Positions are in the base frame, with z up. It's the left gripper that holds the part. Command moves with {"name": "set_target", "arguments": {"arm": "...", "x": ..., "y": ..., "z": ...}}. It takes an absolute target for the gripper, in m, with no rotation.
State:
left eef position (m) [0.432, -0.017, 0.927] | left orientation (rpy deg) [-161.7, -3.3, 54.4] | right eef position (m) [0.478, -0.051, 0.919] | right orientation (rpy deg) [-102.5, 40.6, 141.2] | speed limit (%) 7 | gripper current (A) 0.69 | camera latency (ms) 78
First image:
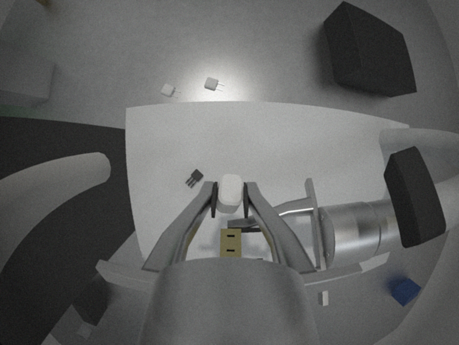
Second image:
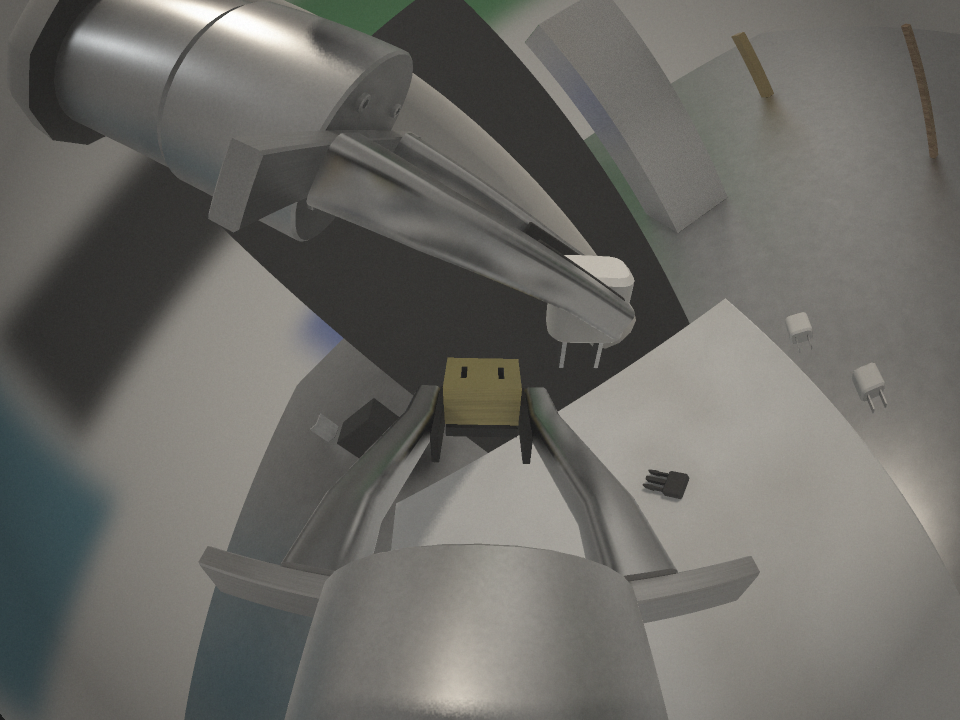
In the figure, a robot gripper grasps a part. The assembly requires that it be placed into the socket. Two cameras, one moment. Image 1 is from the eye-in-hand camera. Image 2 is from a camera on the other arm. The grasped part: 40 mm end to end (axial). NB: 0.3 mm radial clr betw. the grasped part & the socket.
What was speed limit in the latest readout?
7%

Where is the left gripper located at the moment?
[0.432, -0.017, 0.927]
